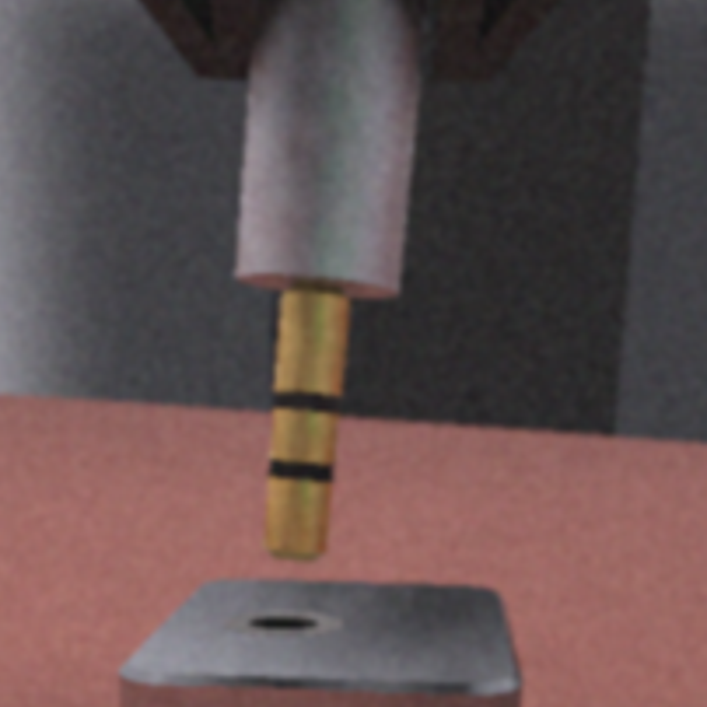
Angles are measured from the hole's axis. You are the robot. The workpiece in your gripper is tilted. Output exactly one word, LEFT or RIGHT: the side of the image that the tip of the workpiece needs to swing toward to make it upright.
RIGHT

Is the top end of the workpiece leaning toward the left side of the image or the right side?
Right side

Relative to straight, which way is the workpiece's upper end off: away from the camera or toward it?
Its upper end is off away from the camera.

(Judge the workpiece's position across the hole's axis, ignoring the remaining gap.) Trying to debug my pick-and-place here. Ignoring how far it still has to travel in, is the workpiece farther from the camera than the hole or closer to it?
Closer

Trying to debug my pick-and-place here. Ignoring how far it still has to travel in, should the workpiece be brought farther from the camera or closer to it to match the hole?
Farther

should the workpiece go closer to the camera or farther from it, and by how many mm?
farther from the camera, 3.7 mm
